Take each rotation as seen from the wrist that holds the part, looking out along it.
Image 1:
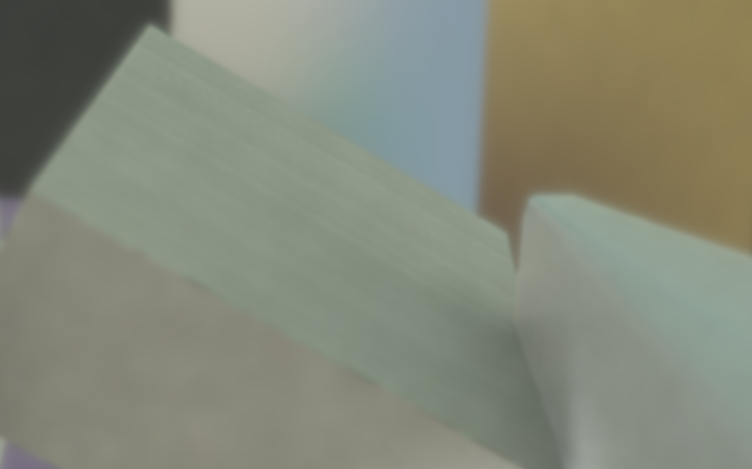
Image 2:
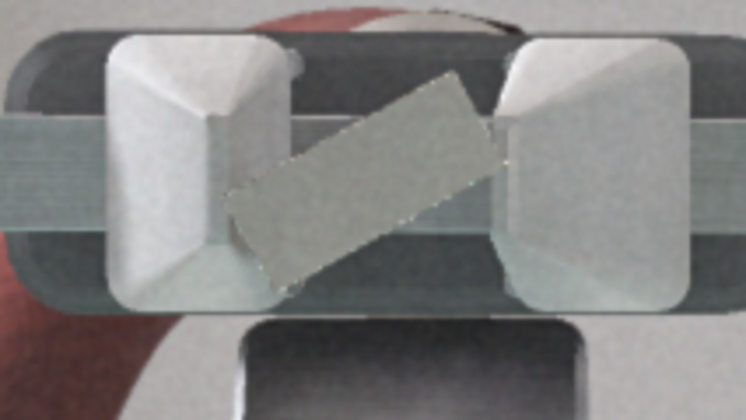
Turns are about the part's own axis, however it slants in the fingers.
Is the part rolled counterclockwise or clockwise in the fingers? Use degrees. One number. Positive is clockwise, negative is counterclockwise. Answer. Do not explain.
30
